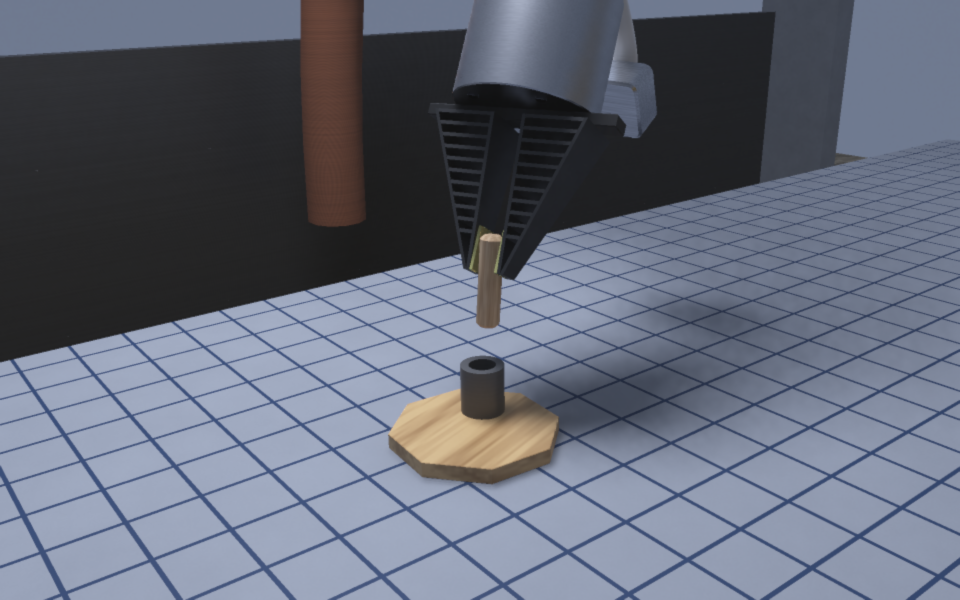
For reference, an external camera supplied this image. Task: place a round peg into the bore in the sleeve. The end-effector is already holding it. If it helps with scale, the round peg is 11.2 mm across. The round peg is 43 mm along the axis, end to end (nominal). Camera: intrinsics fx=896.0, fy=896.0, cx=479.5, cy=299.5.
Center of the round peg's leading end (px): (487, 326)
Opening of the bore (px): (482, 364)
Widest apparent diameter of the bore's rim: 28 px
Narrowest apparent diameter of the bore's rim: 11 px
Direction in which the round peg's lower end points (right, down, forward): [-0.05, 0.96, 0.27]
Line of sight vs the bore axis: 66°
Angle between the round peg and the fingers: 23°
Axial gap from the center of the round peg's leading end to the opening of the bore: 18 mm
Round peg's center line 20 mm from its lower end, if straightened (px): (487, 285)
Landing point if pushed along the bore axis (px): (488, 360)

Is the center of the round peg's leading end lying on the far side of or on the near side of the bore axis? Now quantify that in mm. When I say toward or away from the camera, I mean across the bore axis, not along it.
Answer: Far side, 5 mm

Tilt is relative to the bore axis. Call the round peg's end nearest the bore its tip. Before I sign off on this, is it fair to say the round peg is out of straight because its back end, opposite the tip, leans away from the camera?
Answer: Yes

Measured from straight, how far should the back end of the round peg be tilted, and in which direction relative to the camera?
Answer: 4°, toward the camera

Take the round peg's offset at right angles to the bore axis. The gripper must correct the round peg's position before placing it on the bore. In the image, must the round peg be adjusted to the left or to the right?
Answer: To the left

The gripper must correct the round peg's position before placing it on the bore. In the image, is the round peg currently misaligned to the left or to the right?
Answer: To the right

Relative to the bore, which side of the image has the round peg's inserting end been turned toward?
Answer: Left

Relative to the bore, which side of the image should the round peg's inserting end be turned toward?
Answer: Right
